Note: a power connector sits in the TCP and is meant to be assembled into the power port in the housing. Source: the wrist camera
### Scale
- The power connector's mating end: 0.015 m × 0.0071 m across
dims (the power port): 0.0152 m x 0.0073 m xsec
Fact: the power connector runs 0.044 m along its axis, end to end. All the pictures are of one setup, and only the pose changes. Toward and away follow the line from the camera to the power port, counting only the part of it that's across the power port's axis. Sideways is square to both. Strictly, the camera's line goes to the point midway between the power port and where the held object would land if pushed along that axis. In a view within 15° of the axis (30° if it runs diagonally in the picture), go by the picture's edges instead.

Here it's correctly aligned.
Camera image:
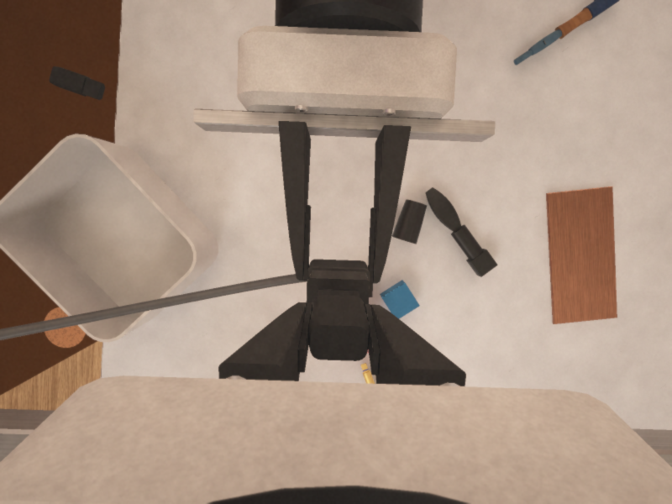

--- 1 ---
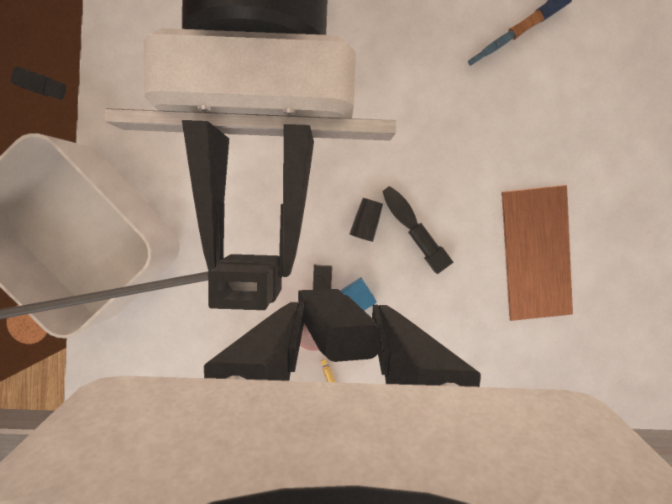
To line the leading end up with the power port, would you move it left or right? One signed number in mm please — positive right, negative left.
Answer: -28.1

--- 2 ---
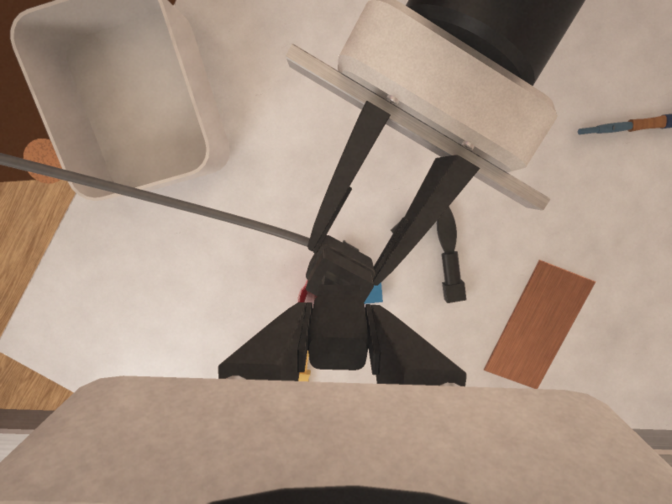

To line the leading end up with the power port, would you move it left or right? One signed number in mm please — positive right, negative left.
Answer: 0.0

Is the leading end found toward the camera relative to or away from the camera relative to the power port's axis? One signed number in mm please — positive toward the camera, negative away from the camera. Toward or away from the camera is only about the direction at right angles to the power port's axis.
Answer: 0.0

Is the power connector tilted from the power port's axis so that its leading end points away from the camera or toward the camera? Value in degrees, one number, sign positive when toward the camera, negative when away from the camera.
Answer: 1

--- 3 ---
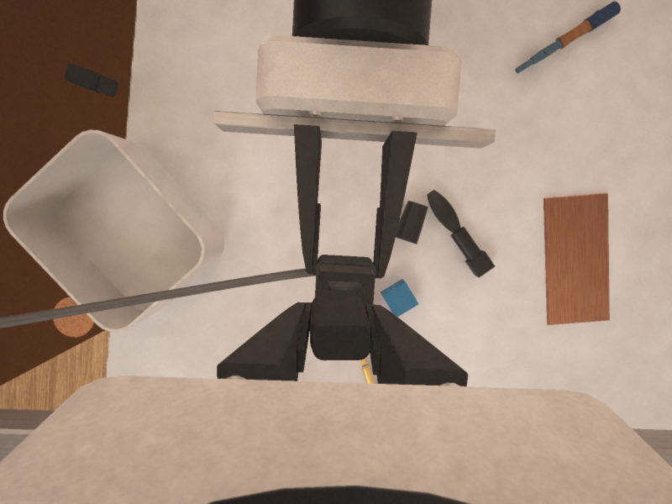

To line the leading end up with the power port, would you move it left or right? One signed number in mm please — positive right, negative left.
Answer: 4.3

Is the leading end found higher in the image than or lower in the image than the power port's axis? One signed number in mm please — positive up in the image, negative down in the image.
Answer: 0.0

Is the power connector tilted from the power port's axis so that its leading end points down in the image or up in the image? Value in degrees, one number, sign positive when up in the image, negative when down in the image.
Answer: 0

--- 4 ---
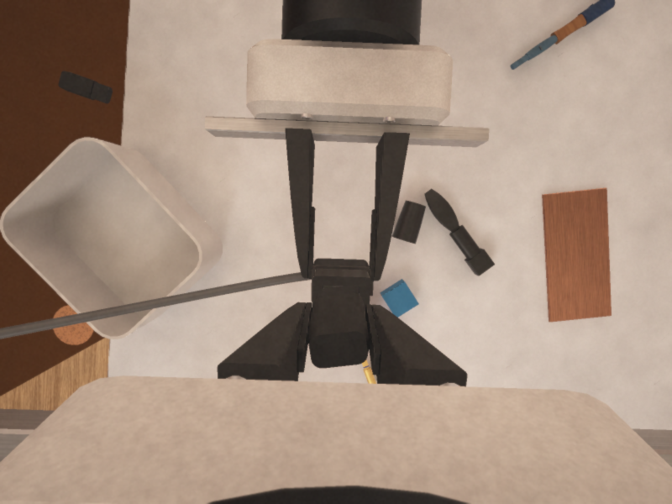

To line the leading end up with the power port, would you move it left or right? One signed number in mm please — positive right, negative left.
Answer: 1.1

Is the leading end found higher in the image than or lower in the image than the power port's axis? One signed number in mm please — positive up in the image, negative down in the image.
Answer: 2.7

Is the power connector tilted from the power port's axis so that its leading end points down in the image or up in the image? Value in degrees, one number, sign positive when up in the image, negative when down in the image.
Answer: 4

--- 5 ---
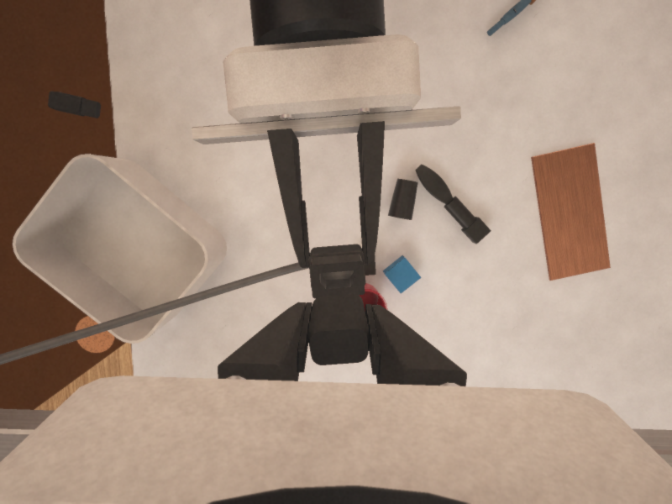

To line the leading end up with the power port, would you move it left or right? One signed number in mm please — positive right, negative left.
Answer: -0.1

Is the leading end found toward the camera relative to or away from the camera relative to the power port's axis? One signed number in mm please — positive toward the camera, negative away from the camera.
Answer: 0.0

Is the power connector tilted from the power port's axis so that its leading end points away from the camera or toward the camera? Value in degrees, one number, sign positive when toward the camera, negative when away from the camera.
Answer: 0
